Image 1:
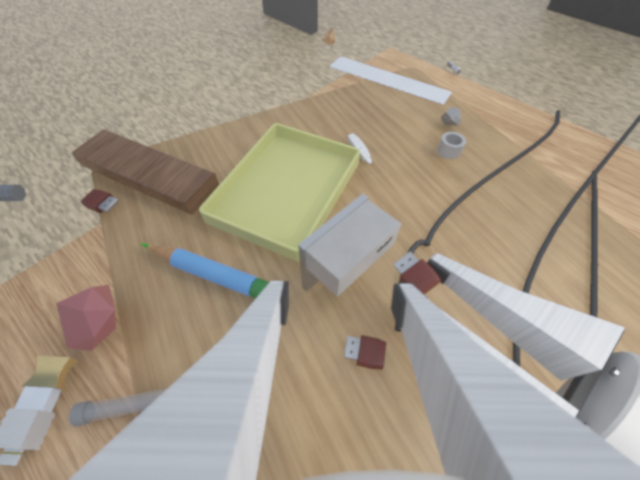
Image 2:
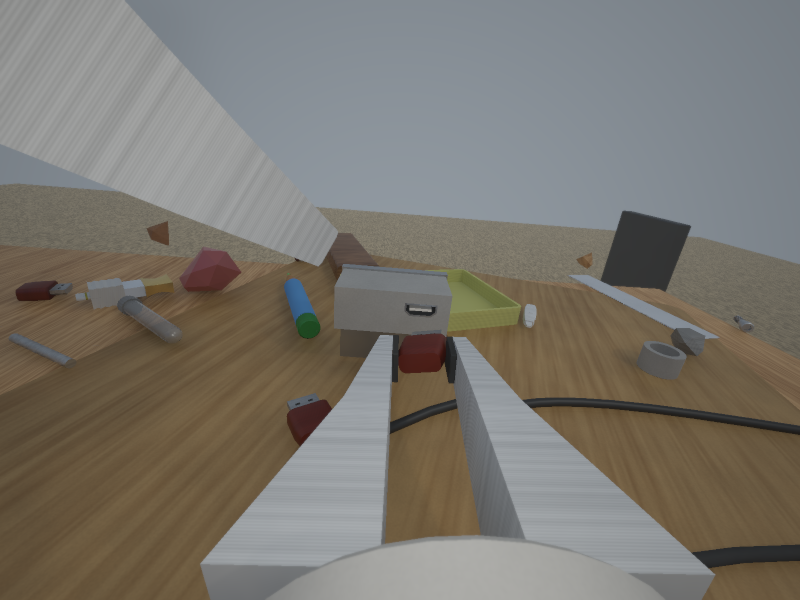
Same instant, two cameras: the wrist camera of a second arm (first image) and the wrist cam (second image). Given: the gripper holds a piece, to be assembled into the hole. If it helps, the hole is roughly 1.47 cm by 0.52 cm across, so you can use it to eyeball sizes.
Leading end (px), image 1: (401, 258)
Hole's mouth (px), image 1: (384, 244)
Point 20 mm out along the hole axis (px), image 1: (409, 263)
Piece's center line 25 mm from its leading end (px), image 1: (428, 287)
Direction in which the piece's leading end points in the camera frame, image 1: [-0.54, -0.69, 0.49]
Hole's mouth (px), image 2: (420, 310)
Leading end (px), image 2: (427, 334)
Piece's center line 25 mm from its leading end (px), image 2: (419, 361)
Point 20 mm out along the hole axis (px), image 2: (422, 329)
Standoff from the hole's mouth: 13.1 mm
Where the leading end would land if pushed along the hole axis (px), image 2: (426, 322)
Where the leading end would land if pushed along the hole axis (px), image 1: (386, 247)
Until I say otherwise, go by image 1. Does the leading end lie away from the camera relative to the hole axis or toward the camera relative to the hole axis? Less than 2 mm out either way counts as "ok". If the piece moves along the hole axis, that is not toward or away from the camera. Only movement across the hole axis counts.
Away
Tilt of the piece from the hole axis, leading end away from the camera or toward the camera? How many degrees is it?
Away, 7 degrees
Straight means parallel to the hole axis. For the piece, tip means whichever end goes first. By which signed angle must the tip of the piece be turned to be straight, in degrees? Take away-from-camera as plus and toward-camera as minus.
-7°
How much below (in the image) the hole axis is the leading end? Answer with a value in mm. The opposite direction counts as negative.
+0.5
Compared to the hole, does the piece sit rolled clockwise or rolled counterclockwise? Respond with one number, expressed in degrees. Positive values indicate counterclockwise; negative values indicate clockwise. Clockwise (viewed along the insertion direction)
+16
